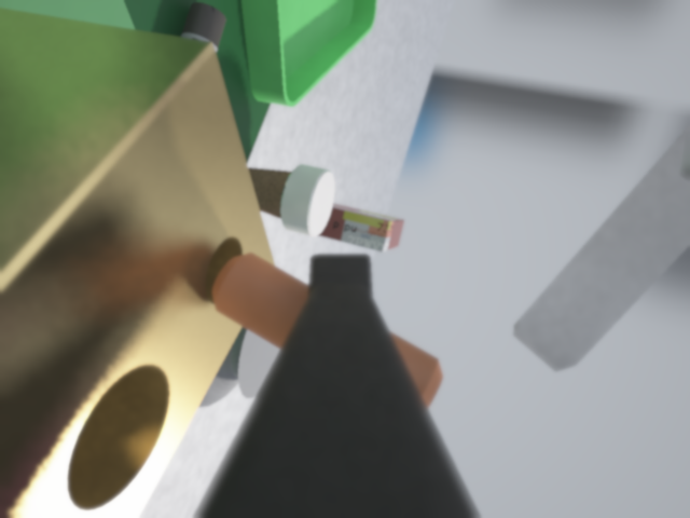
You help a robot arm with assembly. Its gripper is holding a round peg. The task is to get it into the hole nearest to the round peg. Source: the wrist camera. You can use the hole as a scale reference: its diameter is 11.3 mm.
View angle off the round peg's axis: 71.3°
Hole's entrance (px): (225, 270)
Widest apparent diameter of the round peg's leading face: 45 px
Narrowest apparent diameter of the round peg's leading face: 15 px
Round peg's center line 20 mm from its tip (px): (335, 340)
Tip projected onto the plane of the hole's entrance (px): (220, 274)
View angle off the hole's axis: 63.2°
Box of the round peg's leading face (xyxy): [212, 257, 239, 296]

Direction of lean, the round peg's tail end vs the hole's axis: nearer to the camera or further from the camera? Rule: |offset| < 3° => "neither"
Further
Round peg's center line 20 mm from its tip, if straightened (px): (344, 311)
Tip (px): (226, 276)
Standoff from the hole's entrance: 1.1 mm

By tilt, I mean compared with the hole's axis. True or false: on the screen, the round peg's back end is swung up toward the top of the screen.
False

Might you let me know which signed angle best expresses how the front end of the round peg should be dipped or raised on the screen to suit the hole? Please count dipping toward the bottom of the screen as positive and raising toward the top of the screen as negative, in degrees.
+13.4°
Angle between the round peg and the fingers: 63.1°
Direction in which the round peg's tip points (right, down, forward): [-0.87, -0.48, 0.15]

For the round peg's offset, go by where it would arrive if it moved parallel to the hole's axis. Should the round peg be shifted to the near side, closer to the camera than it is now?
No

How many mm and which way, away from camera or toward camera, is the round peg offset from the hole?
1.2 mm toward the camera.
